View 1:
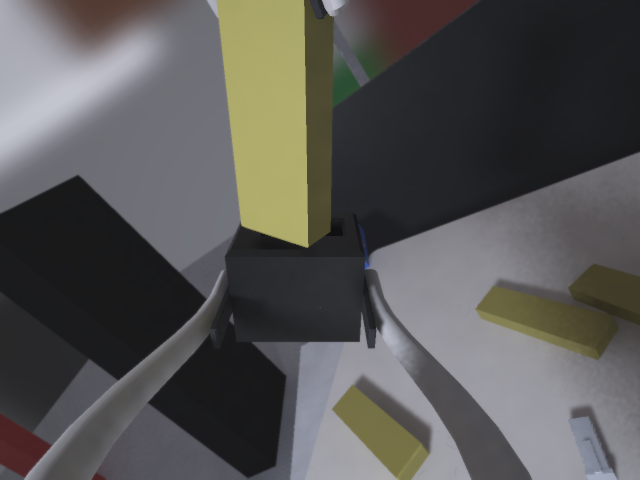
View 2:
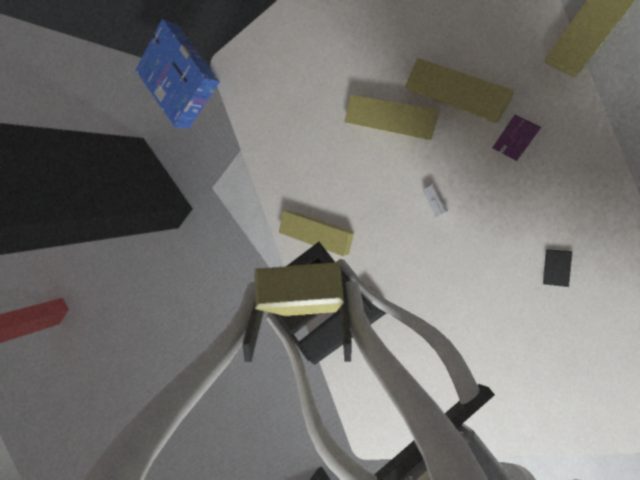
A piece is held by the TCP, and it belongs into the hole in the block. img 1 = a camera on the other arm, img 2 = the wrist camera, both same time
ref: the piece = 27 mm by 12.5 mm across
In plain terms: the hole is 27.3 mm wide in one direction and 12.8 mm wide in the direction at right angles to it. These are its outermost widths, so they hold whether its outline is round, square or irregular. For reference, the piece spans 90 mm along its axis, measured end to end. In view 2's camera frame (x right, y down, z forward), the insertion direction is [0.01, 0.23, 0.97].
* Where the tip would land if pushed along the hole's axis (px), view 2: (309,302)
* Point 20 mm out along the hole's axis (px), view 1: (303,172)
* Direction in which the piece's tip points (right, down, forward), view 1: [0.00, 0.89, 0.46]
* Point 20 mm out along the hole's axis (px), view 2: (303,275)
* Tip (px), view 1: (285,231)
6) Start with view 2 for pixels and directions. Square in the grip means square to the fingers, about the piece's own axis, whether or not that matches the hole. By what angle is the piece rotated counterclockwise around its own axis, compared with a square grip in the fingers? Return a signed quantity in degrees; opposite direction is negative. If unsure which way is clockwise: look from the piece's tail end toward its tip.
4
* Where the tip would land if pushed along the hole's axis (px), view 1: (285,241)
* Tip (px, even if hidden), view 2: (309,302)
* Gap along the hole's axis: 3.5 mm
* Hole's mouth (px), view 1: (304,226)
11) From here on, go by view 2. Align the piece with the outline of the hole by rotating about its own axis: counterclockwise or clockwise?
Counterclockwise
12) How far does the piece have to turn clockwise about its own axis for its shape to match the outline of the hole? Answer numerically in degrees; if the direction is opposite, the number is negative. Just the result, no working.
-33
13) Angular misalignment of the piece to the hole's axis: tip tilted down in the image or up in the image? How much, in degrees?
0°
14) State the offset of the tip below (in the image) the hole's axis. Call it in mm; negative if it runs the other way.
12.4
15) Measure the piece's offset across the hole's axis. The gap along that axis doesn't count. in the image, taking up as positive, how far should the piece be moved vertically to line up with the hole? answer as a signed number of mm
+12.4 mm
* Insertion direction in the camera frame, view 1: [0.00, 0.89, 0.46]
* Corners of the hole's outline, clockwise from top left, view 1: (268,219), (341,219), (343,234), (263,234)
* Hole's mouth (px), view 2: (305,280)
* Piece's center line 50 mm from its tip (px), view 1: (277,62)
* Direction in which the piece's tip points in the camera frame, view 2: [0.01, 0.23, 0.97]
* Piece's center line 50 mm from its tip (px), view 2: (304,295)
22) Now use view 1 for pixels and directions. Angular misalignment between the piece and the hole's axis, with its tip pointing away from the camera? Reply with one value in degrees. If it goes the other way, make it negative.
0
